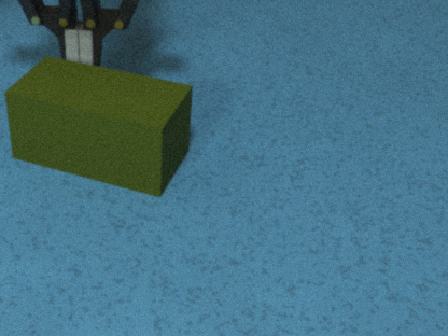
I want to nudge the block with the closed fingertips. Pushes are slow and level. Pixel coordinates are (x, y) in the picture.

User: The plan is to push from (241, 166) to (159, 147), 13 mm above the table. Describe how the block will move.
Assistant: It slides along with almost no turn.
